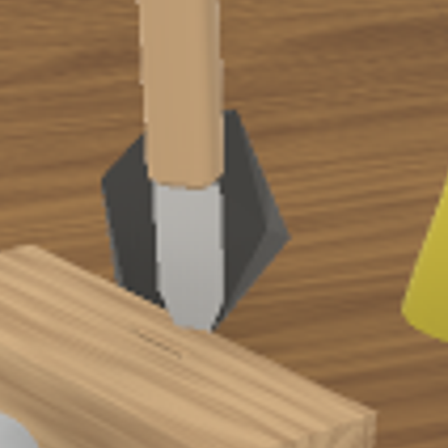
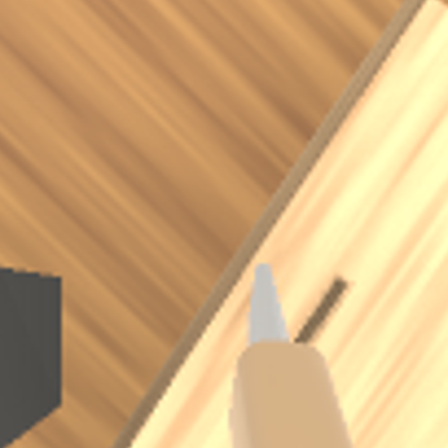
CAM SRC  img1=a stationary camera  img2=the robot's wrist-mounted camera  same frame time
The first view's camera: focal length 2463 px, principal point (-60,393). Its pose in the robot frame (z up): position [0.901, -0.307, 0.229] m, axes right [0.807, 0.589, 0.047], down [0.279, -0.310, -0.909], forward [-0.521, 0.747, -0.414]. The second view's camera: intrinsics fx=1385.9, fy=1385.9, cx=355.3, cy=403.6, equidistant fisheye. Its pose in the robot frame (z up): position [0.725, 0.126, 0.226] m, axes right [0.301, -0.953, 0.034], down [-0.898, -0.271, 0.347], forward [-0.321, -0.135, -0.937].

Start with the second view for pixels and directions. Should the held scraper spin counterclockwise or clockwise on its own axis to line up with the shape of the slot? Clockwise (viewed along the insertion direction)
clockwise
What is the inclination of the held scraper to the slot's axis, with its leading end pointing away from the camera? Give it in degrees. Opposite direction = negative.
-6
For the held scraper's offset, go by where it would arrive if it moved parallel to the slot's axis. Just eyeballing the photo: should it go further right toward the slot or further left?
It should go further right.
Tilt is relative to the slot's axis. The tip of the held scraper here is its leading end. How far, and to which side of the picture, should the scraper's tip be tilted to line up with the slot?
7° to the right
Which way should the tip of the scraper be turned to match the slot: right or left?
Right
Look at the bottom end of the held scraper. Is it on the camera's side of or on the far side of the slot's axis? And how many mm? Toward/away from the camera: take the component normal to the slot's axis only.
camera's side, 5 mm
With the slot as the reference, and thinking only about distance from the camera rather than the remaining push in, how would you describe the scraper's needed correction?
Further from the camera
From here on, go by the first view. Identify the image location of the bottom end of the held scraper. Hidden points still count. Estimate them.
(193,327)
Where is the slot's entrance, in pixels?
(158,341)
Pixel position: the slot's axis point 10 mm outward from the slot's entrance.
(162,296)
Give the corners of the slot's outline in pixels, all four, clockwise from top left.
(130,329), (137,327), (186,352), (179,354)
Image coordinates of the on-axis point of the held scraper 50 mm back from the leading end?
(183,107)
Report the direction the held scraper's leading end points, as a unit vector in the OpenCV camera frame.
[0.09, 0.87, 0.48]
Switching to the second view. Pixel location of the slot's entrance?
(314,323)
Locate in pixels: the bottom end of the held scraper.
(254,290)
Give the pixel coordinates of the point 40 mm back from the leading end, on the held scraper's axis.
(281,410)
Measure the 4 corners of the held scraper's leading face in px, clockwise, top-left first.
(256,264), (259,265), (252,315), (248,315)
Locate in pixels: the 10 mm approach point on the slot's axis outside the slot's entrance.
(315,343)
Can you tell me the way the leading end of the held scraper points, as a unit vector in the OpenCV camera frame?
[-0.15, -0.44, 0.89]
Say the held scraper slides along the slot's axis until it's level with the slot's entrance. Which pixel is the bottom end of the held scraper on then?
(254,289)
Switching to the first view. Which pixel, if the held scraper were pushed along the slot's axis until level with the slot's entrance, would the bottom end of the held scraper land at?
(193,330)
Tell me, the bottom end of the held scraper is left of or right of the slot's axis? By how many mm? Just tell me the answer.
right, 7 mm
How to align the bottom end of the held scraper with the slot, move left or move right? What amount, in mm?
left, 7 mm
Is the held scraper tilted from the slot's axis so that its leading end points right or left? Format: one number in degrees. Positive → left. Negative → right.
-7
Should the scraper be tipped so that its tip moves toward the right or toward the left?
Its tip should move toward the left.
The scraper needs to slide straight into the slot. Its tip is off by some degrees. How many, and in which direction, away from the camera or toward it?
5 degrees, away from the camera.
